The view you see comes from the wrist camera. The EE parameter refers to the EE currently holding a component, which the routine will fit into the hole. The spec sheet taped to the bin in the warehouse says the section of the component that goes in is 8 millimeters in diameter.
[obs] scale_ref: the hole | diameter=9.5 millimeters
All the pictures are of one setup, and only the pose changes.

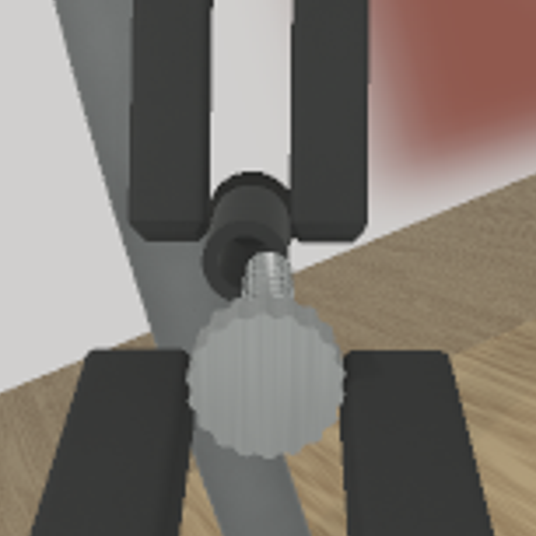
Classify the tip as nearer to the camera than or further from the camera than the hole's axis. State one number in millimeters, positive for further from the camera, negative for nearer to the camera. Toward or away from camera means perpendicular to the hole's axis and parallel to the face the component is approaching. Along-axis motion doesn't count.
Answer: -0.5
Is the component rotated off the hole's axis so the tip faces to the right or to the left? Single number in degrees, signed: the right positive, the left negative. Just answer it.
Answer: -0.6
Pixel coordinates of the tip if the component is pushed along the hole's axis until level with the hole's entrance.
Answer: x=269, y=262

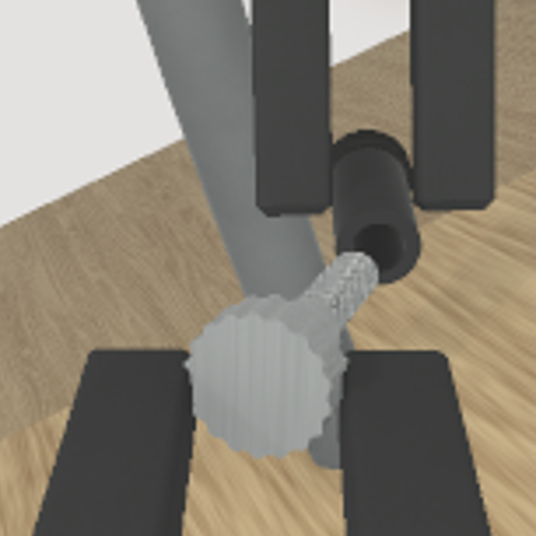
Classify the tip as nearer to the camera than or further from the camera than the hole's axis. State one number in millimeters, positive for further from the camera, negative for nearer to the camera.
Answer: -3.0
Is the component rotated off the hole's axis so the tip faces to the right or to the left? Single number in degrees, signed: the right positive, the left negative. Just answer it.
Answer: 16.6
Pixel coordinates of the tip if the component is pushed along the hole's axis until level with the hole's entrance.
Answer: x=350, y=236

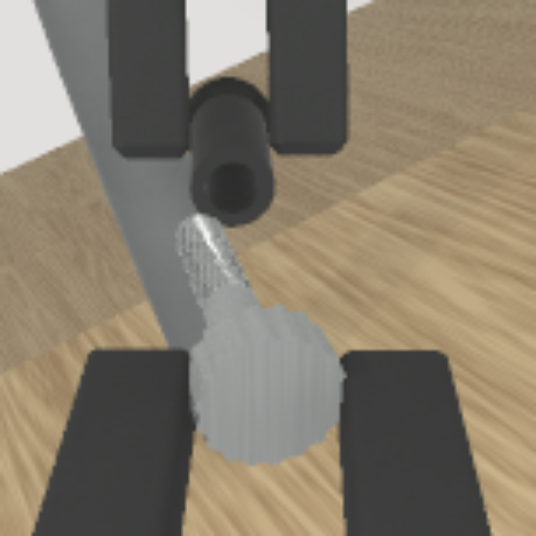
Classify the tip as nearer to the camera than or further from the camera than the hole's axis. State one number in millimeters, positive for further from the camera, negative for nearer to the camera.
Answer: -0.2
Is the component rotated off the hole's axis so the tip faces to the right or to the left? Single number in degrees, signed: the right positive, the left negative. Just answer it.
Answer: -11.1
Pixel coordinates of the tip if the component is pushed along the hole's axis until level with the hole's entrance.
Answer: x=198, y=188

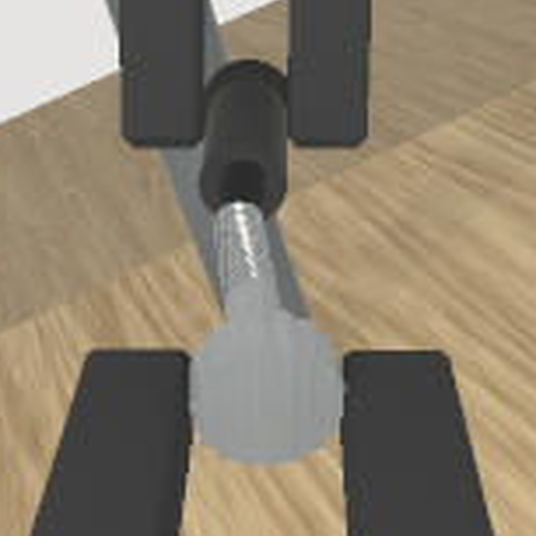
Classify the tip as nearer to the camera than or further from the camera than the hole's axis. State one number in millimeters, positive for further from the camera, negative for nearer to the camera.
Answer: 0.1
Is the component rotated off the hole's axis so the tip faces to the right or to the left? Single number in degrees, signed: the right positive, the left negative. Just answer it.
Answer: -6.9
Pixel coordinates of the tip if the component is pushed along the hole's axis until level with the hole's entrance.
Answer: x=241, y=186

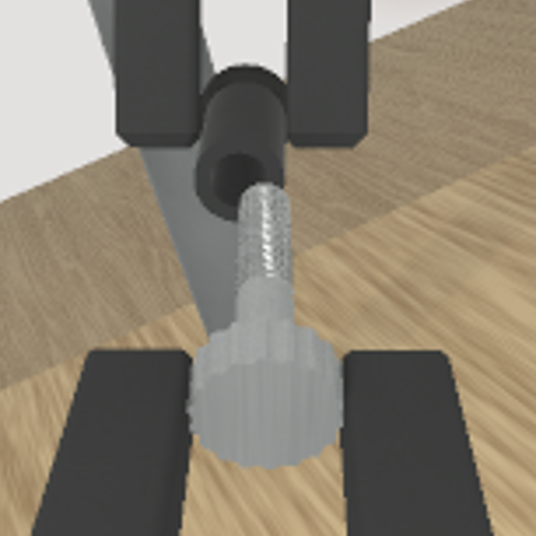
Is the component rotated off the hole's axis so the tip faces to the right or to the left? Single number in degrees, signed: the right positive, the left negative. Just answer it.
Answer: -2.2
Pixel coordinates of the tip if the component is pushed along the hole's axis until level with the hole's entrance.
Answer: x=265, y=182

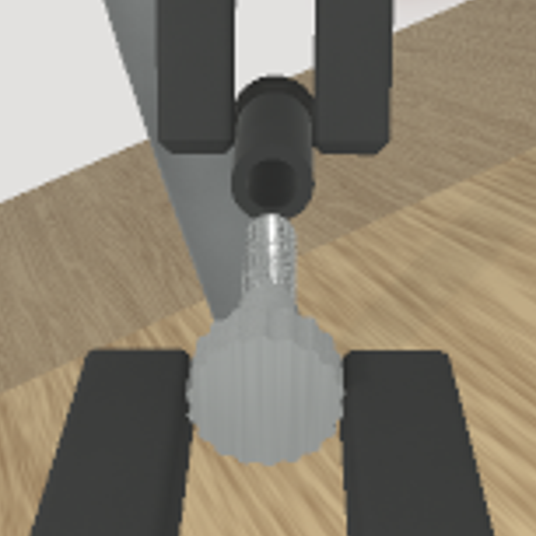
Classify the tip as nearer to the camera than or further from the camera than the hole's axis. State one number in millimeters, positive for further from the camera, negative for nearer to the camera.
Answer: 0.0
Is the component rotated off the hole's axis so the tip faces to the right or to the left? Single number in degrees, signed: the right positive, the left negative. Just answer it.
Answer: 0.0
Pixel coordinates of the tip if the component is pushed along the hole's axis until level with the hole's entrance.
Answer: x=272, y=184

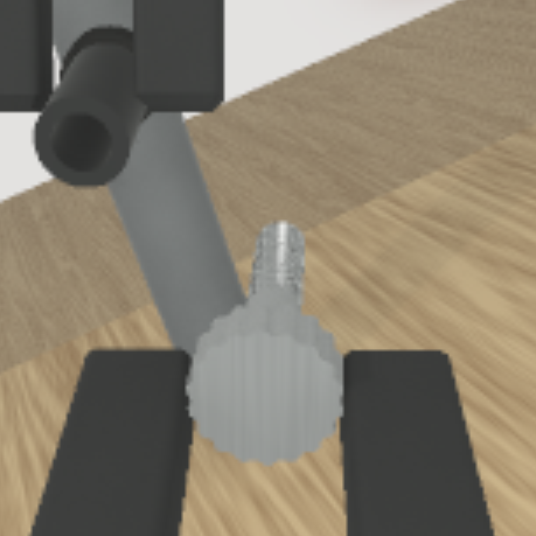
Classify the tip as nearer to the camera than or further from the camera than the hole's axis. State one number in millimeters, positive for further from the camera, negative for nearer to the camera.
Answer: 8.5
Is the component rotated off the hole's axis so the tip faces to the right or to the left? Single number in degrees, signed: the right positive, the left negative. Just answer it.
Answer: 2.6
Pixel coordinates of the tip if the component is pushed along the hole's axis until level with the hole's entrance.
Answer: x=280, y=239
